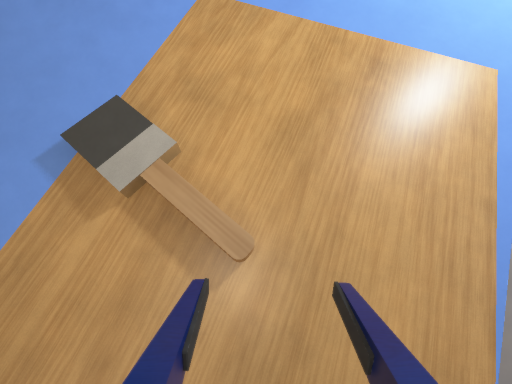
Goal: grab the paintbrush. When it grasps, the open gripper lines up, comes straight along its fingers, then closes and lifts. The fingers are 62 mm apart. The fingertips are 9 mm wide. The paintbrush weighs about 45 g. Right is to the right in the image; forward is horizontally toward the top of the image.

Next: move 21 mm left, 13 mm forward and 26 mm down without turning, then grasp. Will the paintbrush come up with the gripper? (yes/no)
no

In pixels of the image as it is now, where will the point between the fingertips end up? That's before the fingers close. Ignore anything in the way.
[233, 265]

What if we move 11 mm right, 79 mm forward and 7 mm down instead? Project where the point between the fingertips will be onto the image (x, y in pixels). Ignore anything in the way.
[283, 157]

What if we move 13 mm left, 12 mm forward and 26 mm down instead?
[246, 268]

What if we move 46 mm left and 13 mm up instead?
[171, 285]
